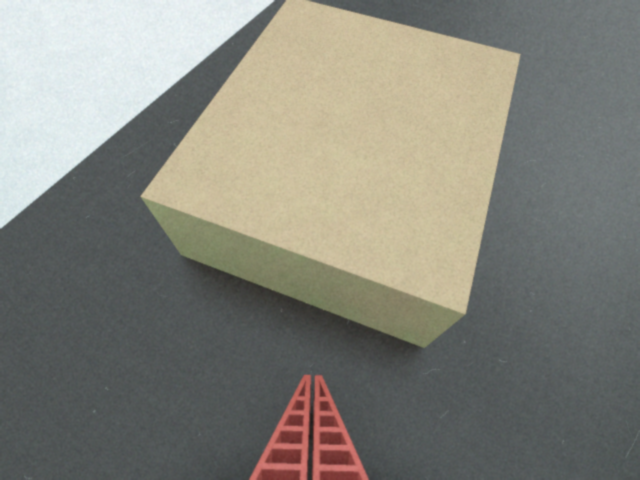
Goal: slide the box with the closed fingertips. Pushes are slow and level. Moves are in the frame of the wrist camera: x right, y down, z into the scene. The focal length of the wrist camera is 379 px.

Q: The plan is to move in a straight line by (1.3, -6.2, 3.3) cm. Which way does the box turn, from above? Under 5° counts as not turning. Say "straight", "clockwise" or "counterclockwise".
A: straight

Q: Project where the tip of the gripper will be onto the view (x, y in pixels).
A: (338, 241)
